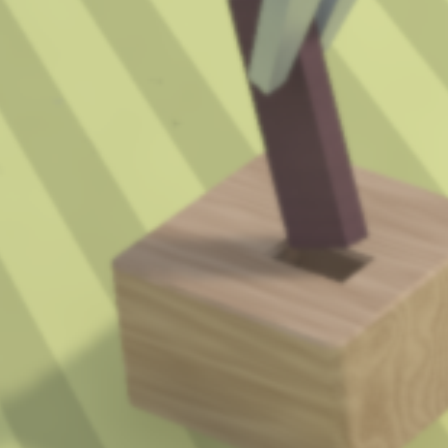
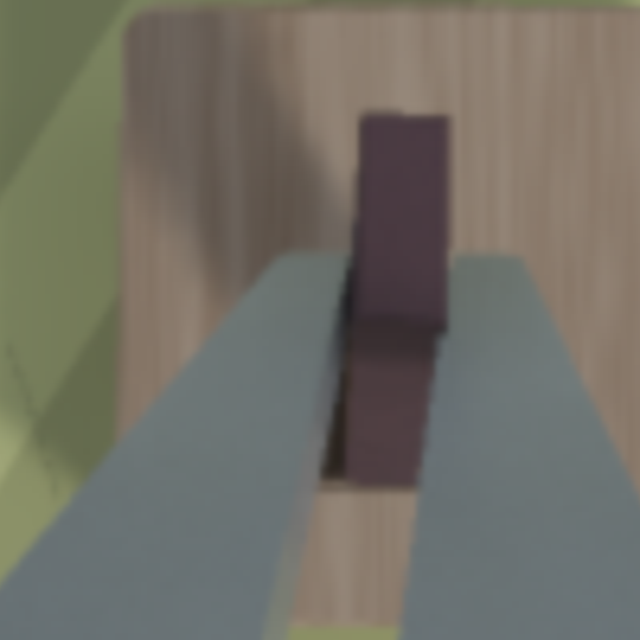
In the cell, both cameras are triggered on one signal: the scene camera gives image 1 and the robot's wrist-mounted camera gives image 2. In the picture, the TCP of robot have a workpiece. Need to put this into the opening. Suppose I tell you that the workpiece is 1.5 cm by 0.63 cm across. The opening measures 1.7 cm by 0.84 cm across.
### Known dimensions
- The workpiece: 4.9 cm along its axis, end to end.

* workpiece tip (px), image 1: (329, 243)
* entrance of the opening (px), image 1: (319, 256)
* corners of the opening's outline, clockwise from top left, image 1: (270, 254), (297, 233), (368, 259), (341, 279)
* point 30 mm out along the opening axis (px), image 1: (306, 117)
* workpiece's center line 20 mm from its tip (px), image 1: (303, 141)
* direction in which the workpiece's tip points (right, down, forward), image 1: [0.23, 0.92, 0.32]
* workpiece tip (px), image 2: (381, 403)
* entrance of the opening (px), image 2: (367, 385)
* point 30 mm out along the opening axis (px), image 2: (328, 399)
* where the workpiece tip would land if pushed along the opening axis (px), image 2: (384, 401)
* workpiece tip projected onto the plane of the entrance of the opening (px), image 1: (330, 254)
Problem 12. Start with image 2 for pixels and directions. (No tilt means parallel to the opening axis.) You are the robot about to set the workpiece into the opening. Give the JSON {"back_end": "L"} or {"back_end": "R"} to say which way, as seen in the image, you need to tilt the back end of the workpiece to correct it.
{"back_end": "L"}
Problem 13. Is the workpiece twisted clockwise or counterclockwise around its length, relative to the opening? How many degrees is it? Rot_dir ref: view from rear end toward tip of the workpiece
0 degrees
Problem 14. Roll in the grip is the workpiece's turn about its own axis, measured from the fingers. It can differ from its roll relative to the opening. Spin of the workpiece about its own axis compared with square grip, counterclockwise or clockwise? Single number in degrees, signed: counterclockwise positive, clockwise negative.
+1
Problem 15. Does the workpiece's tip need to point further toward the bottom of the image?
No
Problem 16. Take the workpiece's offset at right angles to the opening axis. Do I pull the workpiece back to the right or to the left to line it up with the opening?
left
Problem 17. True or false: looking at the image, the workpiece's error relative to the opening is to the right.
True
